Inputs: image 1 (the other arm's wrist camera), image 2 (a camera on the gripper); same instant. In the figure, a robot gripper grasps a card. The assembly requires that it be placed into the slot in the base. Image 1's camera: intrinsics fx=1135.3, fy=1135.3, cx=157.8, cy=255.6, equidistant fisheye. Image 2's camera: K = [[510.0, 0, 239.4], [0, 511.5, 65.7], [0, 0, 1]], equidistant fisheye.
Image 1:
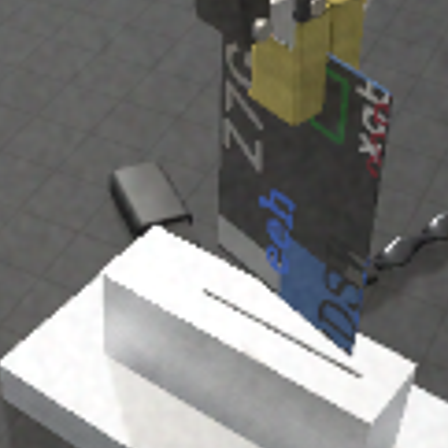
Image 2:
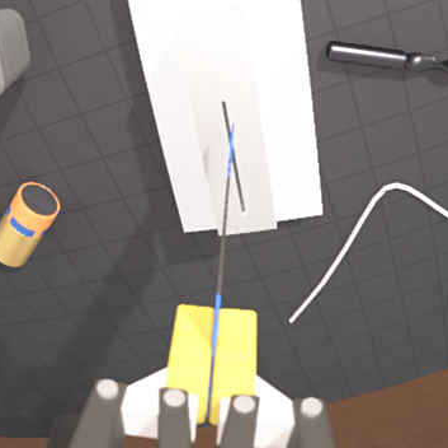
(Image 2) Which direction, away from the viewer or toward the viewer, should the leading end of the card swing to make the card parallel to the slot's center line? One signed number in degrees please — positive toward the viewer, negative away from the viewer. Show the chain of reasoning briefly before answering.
If it were straight, the card would be seen about 33° from end-on
It's seen about 33° from end-on
Its tail end leans 33 - 33 = 0°
=> 0

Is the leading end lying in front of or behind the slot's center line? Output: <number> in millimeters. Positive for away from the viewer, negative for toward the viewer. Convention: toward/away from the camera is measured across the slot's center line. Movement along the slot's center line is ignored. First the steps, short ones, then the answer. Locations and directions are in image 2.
Image 2: leading end at (227, 184), slot at (234, 161)
Image 1: leading end at (282, 299), slot at (280, 332)
Let g be the gap along the axis, d the offset away from image 2's camera, and s the offset to the right in image 2
s ≈ -2.5 mm
In image 2 it looks 9.2 mm out along the axis: 0.51 g + 0.86 d + 0.01 s = 9.2
In image 1 it looks 8.9 mm out along the axis: 0.68 g - 0.45 d + 0.58 s = 8.9
Solving: g = 16.0 mm, d = 1.2 mm
=> 1.2

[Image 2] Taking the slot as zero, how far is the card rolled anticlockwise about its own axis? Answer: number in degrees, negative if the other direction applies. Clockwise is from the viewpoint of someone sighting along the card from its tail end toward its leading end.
-14

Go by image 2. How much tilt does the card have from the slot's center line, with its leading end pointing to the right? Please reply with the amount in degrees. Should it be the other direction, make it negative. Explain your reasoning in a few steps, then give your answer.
Leading end at (227, 184)
50 mm back along its center line: (220, 272)
If it were straight, that would be at (225, 272)
The difference has a component of 5.8 px to the left
At about 3.28 px/mm, that's 5.8 / 3.28 = 1.8 mm
Its tail end leans asin(1.8 / 50) = 2° that way, so its leading end points to the right
=> 2
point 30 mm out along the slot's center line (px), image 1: (289, 256)
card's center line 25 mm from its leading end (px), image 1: (288, 234)
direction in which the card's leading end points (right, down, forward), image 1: [0.02, 0.71, 0.71]
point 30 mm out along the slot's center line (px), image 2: (234, 203)
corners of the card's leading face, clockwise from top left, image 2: (231, 125), (234, 126), (224, 235), (221, 235)
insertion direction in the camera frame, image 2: [-0.01, -0.34, 0.94]
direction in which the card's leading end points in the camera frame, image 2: [0.03, -0.34, 0.94]
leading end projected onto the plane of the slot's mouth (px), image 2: (228, 163)
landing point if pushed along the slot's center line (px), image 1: (277, 338)

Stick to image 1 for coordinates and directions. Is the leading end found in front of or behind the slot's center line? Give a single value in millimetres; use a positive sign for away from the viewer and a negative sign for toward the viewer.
-2.7

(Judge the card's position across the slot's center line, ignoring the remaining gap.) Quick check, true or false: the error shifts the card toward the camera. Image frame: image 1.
True

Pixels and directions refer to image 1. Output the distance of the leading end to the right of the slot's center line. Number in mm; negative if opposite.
-0.5
